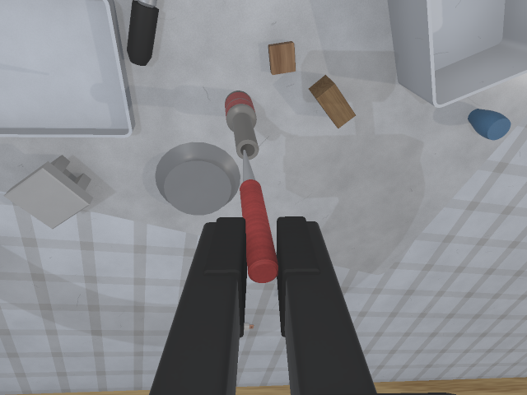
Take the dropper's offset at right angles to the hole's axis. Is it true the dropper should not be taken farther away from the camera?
No
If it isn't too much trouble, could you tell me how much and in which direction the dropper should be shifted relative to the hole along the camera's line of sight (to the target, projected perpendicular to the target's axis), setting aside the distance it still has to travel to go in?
11.2 mm away from the camera
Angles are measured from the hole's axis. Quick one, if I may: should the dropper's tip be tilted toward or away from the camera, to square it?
Toward
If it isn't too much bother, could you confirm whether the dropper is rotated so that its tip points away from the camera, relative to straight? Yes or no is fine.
Yes
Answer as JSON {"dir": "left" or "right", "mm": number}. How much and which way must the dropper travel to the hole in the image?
{"dir": "right", "mm": 2.1}
